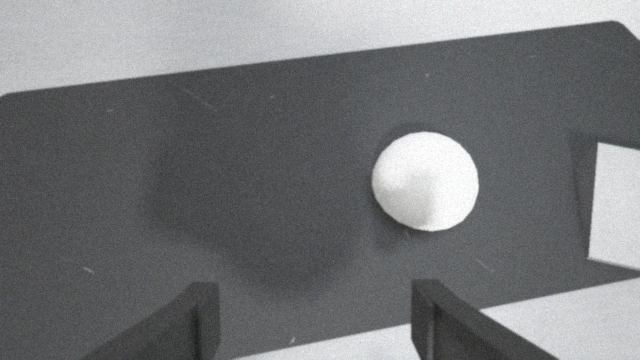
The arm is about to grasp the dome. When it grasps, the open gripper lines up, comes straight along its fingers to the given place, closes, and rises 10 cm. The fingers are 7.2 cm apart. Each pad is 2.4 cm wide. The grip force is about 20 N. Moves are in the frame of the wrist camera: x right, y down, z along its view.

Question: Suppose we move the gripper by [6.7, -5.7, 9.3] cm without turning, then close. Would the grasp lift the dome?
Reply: Yes

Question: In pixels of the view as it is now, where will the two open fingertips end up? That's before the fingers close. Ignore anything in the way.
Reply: [368, 167] and [484, 166]

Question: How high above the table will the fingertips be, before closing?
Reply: 1.4 cm
